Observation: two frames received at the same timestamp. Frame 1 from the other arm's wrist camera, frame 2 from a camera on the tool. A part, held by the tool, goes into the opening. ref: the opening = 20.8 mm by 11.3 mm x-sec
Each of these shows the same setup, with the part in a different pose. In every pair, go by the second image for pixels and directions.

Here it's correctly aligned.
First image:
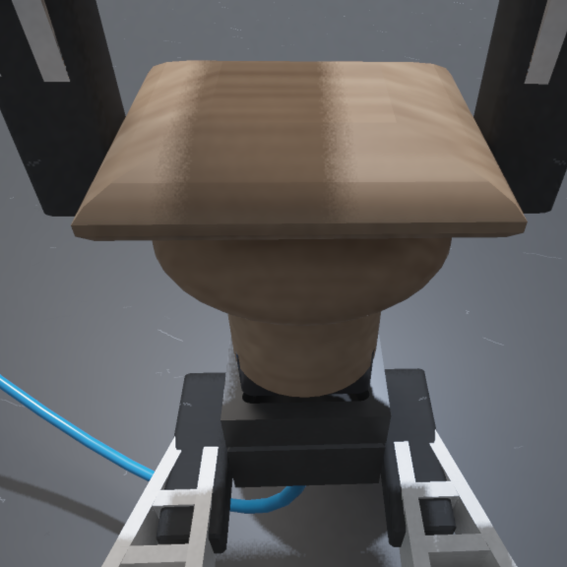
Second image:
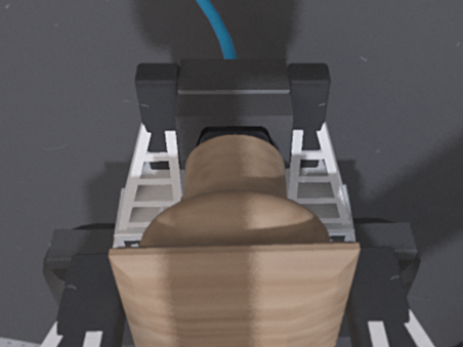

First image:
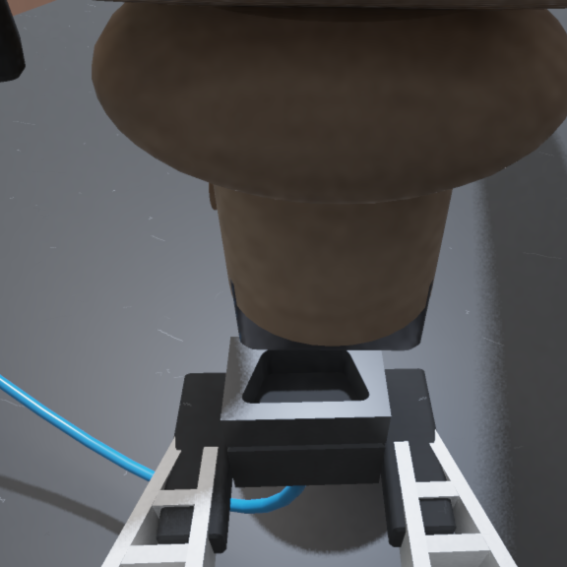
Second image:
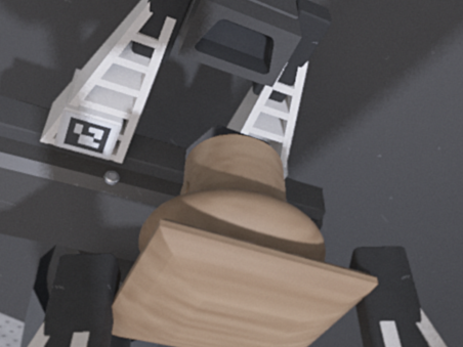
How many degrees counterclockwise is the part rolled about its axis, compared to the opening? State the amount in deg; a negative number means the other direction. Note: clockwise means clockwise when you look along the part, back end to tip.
-2
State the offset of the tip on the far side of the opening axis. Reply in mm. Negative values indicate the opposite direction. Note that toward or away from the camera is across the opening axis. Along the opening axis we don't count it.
11.4
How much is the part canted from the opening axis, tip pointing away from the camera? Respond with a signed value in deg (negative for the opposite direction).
0
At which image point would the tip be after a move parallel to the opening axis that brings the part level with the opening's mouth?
[233, 82]
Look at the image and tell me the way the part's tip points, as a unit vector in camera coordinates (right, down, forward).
[-0.06, -0.72, 0.70]
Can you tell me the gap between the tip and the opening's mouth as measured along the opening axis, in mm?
25.8 mm
